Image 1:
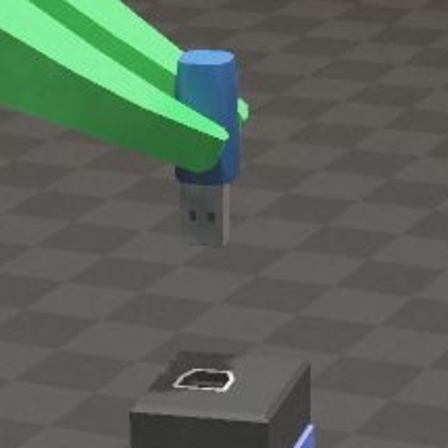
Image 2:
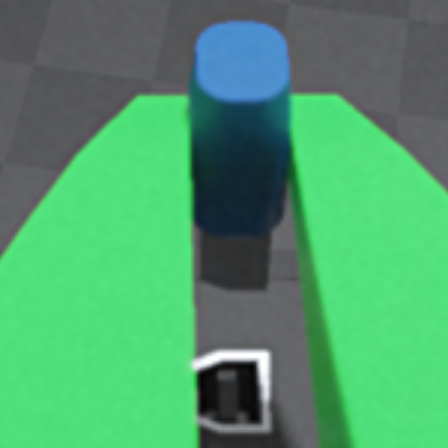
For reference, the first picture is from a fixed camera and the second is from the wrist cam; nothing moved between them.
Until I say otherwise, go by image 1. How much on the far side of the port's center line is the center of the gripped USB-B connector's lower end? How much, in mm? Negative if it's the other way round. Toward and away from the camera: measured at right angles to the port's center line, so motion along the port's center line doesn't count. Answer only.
-0.5

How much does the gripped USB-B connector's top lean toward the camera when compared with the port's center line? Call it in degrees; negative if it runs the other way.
1

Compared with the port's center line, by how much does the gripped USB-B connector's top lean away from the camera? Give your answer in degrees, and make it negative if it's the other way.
-1

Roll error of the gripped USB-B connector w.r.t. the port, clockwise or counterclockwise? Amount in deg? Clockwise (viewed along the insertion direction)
0 deg

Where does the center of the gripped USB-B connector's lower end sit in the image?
(207, 239)

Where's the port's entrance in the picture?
(206, 379)

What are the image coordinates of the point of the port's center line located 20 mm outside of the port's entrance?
(202, 278)

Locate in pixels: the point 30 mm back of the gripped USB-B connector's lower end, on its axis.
(206, 80)

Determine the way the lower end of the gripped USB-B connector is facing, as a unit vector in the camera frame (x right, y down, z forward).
[0.03, 0.89, 0.45]

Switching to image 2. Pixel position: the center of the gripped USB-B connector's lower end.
(232, 260)

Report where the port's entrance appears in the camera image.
(228, 391)

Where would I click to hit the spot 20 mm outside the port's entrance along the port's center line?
(230, 306)

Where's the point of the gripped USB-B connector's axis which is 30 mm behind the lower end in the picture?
(240, 88)

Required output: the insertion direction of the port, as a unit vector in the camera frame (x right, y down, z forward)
[0.02, 0.69, 0.73]

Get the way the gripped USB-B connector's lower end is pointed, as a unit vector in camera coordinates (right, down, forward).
[0.01, 0.70, 0.71]

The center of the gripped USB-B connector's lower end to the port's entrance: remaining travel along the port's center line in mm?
27.7 mm

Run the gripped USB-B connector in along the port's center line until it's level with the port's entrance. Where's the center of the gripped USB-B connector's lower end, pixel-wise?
(228, 382)

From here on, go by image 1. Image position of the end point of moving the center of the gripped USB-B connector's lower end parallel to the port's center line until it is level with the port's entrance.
(211, 380)
